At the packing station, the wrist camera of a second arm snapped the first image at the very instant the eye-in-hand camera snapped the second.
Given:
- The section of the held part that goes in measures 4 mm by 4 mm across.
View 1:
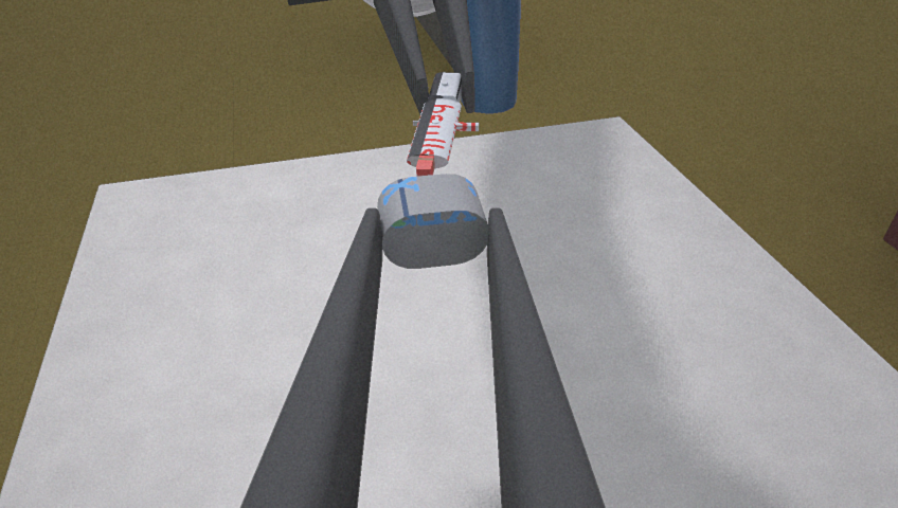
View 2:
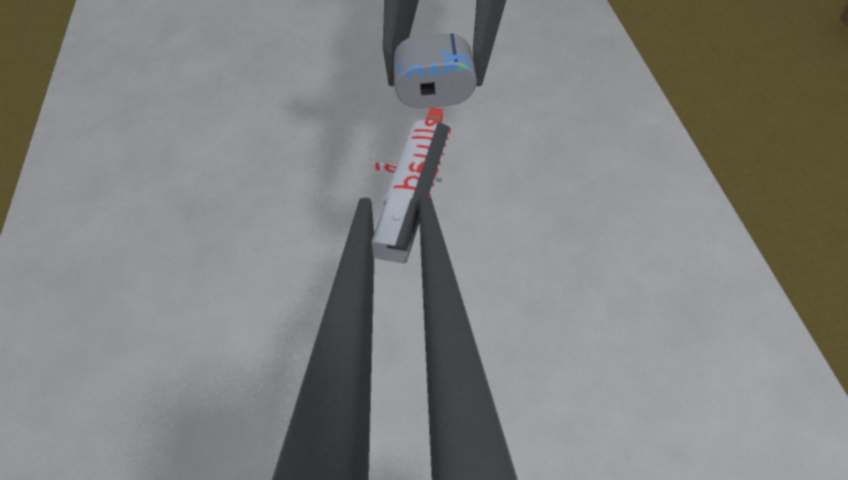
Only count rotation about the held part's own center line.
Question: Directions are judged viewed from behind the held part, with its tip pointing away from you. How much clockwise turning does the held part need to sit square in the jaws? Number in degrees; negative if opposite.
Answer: 2
